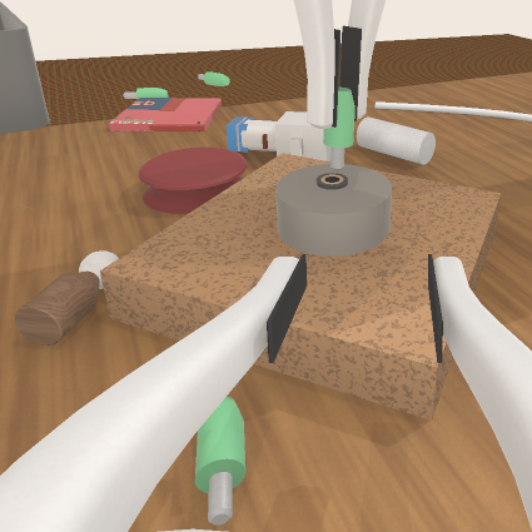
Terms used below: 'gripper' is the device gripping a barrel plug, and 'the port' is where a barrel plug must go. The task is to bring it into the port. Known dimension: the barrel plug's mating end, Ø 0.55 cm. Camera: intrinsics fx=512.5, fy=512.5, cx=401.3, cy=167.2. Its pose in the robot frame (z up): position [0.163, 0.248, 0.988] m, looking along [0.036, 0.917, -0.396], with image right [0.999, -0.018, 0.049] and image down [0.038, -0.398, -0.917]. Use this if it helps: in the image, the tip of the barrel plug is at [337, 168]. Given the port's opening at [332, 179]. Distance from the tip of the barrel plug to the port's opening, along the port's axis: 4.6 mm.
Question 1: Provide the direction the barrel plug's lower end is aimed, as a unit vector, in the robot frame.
[-0.04, -0.05, -1.00]
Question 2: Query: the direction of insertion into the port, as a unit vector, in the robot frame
[0.00, 0.00, -1.00]
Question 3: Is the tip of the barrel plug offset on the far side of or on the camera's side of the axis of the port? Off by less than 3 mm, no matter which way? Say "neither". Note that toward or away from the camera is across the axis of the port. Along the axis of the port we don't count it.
neither
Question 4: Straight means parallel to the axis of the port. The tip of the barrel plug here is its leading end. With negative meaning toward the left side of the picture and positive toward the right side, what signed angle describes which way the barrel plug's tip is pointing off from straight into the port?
-2°
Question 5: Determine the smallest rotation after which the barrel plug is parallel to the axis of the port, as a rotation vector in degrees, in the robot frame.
[3, -2, 0]
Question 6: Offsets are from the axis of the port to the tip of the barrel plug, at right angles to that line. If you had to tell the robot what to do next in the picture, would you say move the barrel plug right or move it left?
I'd say move it left.
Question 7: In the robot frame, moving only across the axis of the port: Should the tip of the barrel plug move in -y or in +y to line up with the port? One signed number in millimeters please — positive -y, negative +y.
1.3
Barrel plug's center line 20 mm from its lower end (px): [339, 121]
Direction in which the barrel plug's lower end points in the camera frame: [-0.08, 0.93, 0.35]
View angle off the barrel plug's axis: 69°
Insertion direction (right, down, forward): [-0.05, 0.92, 0.40]
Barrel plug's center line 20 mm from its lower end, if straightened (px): [337, 122]
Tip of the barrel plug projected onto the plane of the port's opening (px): [337, 178]
